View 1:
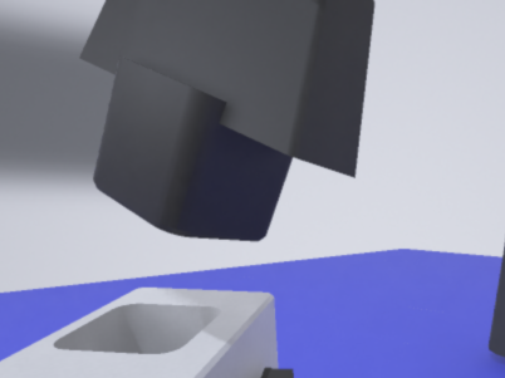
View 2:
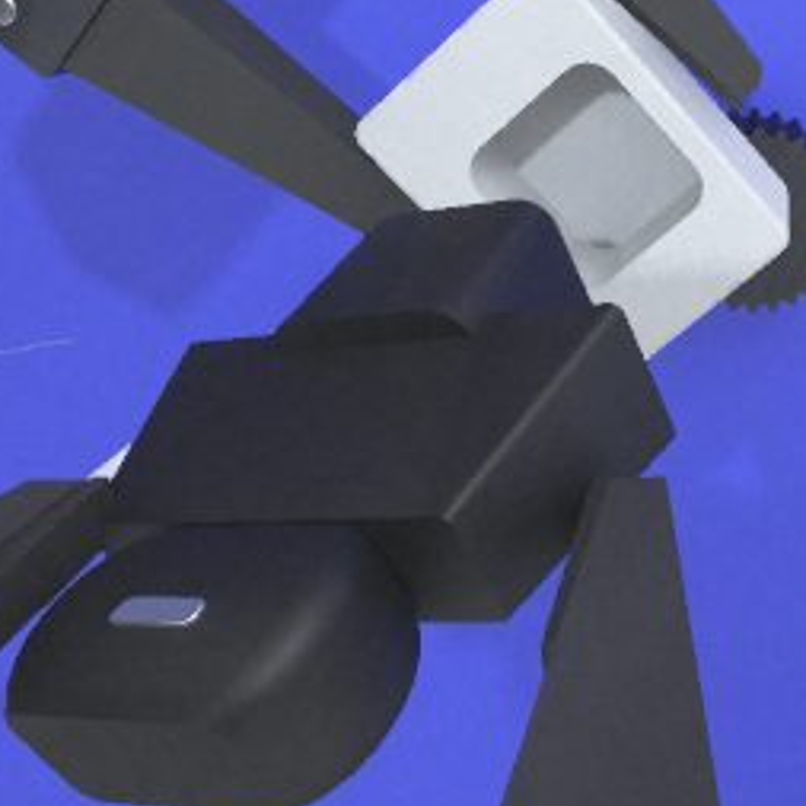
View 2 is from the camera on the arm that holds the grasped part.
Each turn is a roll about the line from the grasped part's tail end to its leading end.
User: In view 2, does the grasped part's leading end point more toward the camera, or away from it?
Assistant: Away

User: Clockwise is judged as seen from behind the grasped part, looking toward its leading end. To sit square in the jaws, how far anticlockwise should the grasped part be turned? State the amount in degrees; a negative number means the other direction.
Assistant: -16
